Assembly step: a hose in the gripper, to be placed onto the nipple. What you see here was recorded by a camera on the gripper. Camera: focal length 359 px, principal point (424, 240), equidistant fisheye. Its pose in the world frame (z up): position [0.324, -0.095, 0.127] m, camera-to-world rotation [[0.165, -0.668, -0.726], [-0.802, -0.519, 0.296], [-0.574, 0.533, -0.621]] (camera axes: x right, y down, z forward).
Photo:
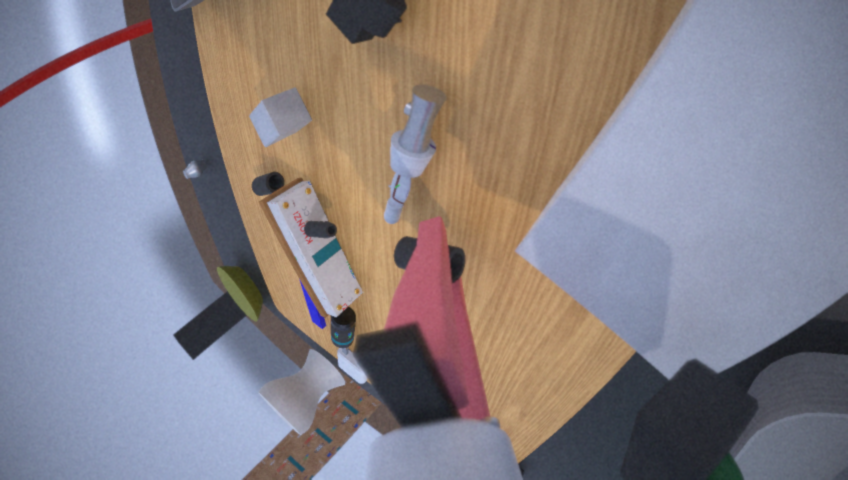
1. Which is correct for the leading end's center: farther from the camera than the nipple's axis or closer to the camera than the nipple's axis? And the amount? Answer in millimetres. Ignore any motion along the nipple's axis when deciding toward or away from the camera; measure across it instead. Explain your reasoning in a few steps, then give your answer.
Leading end at (404, 252), nipple at (331, 230)
Gap along the axis ≈ 65.1 mm
Pushed straight on, it lands at (331, 244)
Its miss has a component of 0.9 px farther from the camera
Scale that way ≈ 1.28 px/mm
Offset = 0.9 / 1.28 = 0.7 mm
Answer: Farther, 0.7 mm
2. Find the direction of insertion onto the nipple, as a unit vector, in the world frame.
[-0.56, 0.83, 0.00]
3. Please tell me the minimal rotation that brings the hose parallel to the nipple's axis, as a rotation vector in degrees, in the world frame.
[0, 0, 8]
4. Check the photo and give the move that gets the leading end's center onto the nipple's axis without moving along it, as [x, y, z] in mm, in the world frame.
[6.3, 4.3, -4.7]
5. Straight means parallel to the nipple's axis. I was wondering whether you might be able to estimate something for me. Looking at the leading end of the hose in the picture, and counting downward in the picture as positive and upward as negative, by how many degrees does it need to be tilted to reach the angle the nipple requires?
+6°
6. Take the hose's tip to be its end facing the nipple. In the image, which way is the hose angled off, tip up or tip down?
Tip up
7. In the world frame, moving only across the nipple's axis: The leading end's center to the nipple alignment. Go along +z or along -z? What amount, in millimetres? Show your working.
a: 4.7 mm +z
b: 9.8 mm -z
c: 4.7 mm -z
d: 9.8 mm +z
Move down in the image ≈ -8.9 mm, along [-0.67, -0.45, 0.59]
Move farther from the camera ≈ -0.7 mm, along [-0.49, -0.33, -0.81]
z: -8.9 × 0.59 + -0.7 × -0.81 = -4.7 mm
Answer: c
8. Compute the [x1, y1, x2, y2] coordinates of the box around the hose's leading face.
[393, 236, 414, 268]
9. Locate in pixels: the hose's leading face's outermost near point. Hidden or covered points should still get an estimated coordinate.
(393, 251)
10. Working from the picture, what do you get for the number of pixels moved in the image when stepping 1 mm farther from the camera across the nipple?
1.3
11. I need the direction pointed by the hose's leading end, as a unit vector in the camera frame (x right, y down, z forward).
[-0.79, -0.17, 0.59]
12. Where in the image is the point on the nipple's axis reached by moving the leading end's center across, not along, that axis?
(404, 234)
